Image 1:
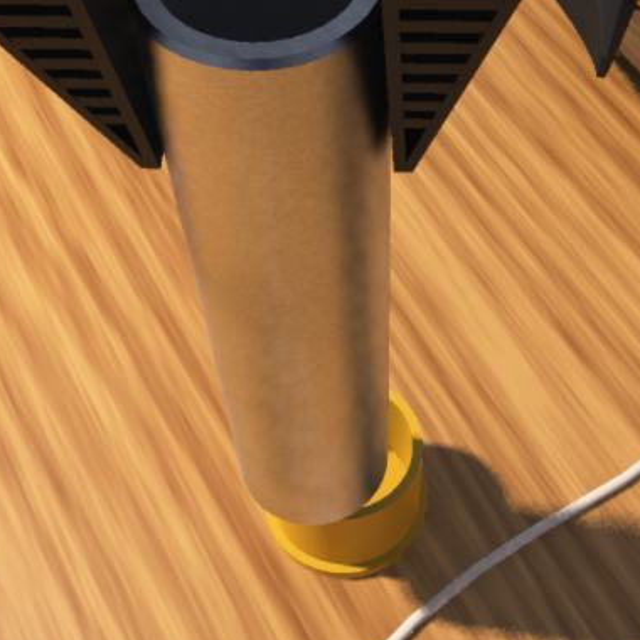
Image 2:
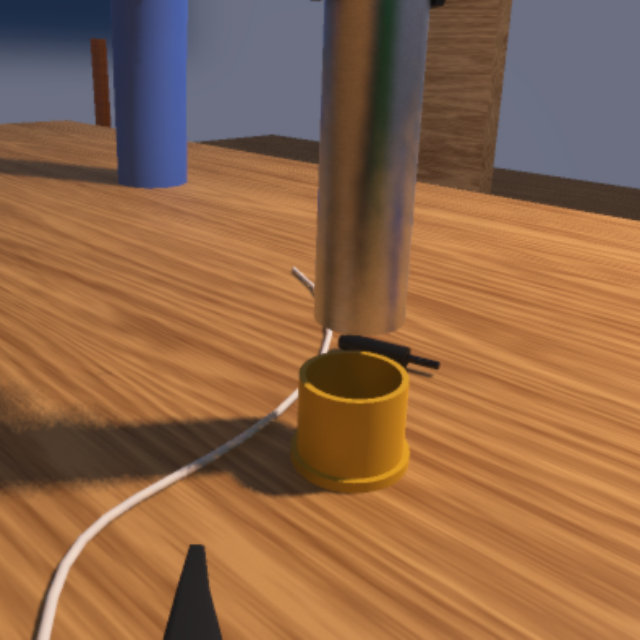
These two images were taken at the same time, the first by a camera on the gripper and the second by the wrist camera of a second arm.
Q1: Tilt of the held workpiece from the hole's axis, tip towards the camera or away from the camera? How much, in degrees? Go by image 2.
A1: 0 degrees
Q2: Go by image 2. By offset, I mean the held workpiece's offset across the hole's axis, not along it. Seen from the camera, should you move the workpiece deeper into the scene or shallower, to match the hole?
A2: Shallower
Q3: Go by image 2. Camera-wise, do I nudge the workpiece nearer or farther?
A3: nearer
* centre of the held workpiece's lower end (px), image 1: (314, 455)
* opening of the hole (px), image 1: (343, 444)
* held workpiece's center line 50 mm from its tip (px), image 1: (299, 320)
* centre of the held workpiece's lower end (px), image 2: (359, 316)
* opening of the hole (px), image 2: (353, 374)
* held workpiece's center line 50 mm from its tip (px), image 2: (368, 162)
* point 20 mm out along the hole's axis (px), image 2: (357, 315)
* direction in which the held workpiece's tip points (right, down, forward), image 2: [-0.03, 0.96, 0.29]
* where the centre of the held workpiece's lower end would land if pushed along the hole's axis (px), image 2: (356, 358)
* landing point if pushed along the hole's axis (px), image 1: (318, 487)
